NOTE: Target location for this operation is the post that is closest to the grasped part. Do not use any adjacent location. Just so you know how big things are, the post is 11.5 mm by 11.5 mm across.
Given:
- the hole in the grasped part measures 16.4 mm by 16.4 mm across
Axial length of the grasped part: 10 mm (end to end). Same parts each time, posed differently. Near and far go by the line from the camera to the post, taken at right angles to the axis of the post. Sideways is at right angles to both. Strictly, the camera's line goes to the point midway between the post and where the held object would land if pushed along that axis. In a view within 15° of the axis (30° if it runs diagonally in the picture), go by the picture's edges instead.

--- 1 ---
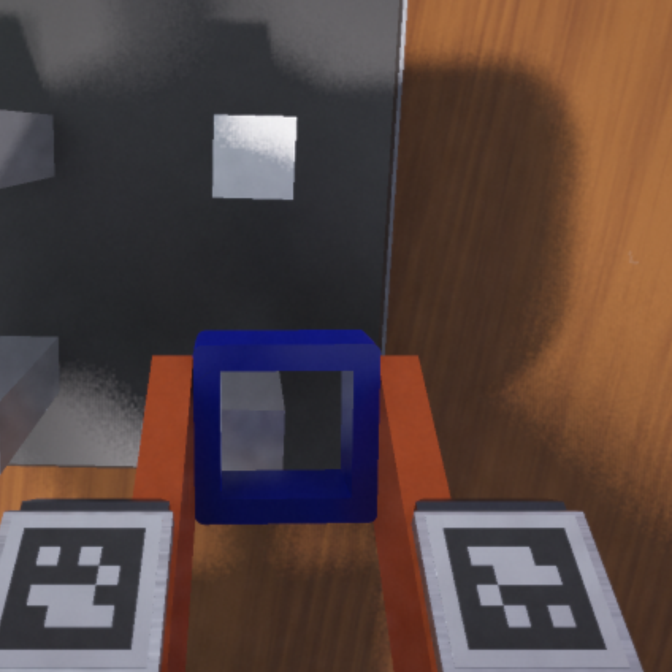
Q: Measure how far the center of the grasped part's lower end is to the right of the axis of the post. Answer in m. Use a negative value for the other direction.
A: 0.0055
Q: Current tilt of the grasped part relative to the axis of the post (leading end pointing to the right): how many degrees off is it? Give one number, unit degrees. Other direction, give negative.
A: -1
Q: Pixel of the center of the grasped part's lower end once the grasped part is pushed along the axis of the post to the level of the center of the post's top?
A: (278, 387)

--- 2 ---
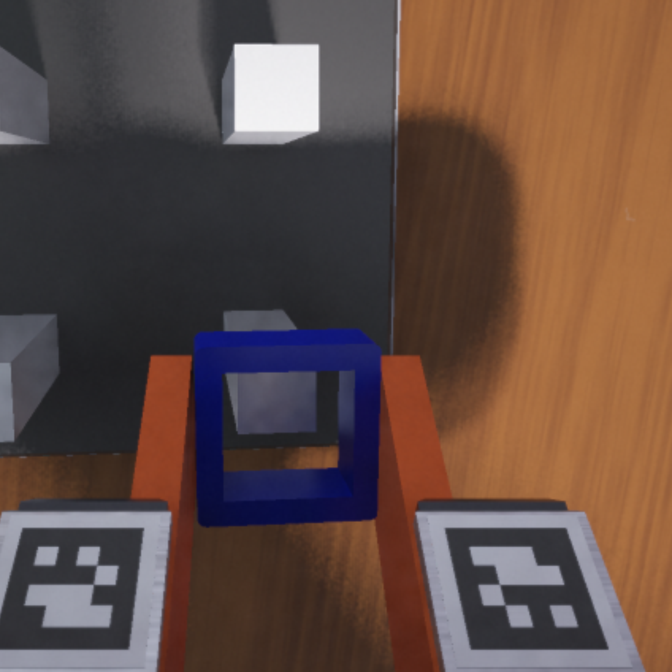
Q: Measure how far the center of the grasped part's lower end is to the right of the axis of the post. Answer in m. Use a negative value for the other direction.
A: -0.0006
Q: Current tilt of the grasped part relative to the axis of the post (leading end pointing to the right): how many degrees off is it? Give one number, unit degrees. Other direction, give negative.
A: 0
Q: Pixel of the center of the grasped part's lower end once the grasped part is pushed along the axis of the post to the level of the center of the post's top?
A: (274, 398)

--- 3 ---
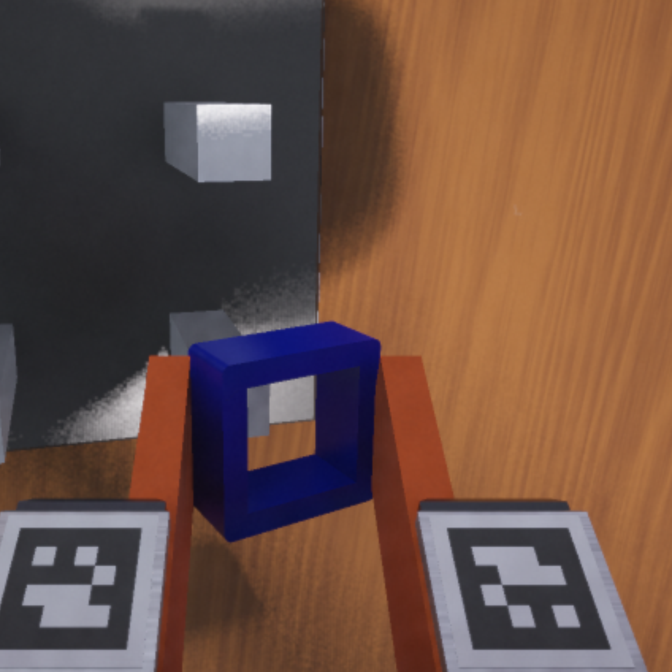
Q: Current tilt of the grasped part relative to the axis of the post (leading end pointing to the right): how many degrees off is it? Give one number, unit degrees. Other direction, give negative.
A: -14
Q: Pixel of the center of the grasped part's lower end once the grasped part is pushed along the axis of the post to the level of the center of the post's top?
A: (231, 358)

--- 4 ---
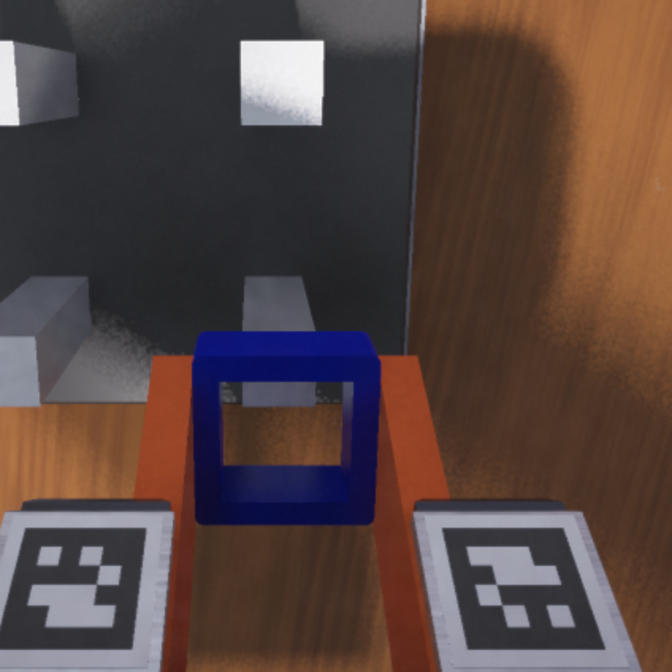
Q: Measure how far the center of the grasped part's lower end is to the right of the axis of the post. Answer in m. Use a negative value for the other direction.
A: 0.0000
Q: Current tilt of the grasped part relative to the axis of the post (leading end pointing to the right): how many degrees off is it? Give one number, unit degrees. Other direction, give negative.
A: 0
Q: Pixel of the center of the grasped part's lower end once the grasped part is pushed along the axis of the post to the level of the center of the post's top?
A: (279, 372)

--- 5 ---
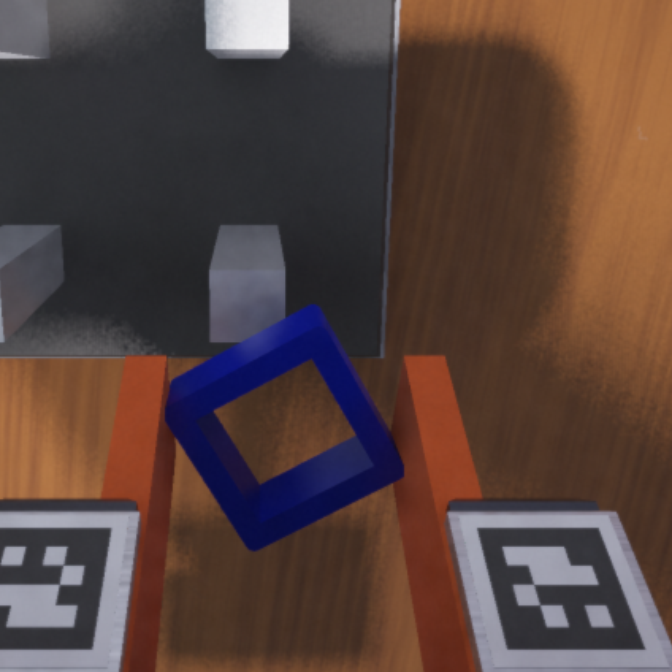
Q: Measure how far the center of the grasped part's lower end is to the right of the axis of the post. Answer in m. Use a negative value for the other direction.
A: 0.0044
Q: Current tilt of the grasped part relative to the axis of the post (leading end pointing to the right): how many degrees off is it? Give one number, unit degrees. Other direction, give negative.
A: 0
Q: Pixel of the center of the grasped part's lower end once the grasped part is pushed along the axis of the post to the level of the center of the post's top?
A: (278, 371)

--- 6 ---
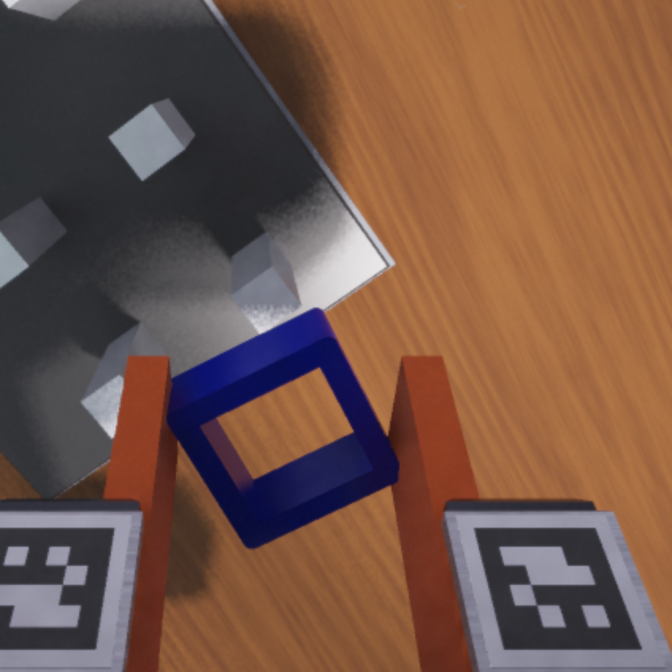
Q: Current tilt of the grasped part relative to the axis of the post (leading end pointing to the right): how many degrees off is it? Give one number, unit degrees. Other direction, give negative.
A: -3
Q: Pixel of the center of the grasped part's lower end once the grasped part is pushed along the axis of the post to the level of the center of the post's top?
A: (265, 280)

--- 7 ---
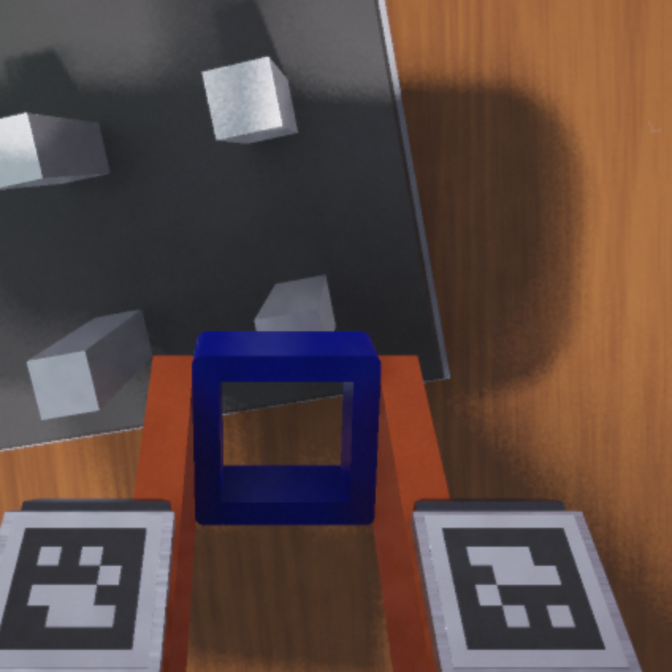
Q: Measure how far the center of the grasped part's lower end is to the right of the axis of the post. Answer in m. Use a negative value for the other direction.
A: 0.0010
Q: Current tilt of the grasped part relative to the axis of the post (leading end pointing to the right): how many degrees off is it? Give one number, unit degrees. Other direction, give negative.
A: -7
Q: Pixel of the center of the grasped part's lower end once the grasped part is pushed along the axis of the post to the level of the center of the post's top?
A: (297, 354)

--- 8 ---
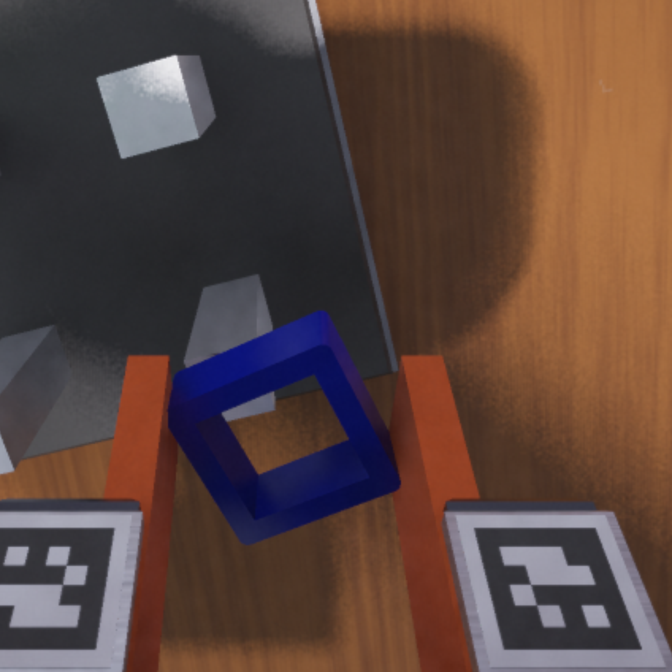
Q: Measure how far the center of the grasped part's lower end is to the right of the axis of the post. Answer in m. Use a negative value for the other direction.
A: 0.0081
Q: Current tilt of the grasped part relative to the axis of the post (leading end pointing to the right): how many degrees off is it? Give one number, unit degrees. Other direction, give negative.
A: 2
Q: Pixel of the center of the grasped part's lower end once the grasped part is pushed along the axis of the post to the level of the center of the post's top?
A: (282, 371)
